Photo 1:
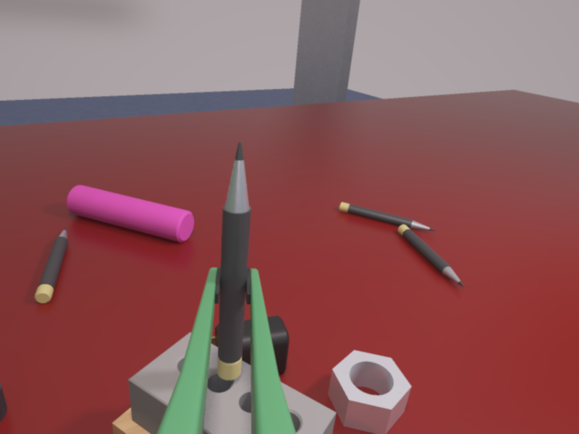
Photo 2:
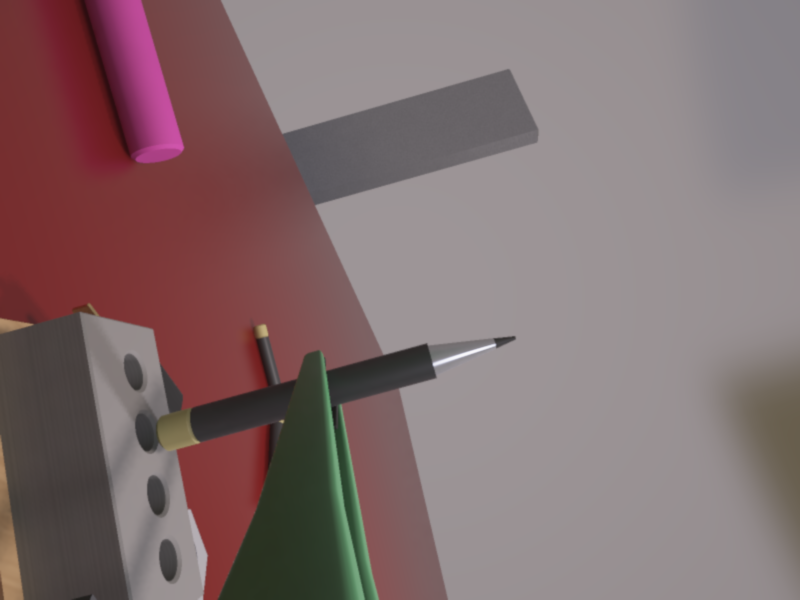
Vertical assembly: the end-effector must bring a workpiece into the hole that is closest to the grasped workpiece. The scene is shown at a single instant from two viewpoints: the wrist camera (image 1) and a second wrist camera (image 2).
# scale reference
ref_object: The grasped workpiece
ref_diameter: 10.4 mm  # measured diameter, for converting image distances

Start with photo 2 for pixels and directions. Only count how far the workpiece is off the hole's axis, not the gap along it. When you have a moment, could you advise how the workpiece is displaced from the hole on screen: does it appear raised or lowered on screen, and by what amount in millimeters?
Lowered, 1.8 mm

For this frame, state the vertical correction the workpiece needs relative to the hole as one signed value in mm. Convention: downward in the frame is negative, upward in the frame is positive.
+1.8 mm

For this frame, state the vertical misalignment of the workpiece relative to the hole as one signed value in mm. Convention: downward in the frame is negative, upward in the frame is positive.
-1.8 mm

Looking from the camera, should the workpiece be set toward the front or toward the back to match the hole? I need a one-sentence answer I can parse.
It should be set toward the front.

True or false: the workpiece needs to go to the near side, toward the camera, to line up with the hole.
True

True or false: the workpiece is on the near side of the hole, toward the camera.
False
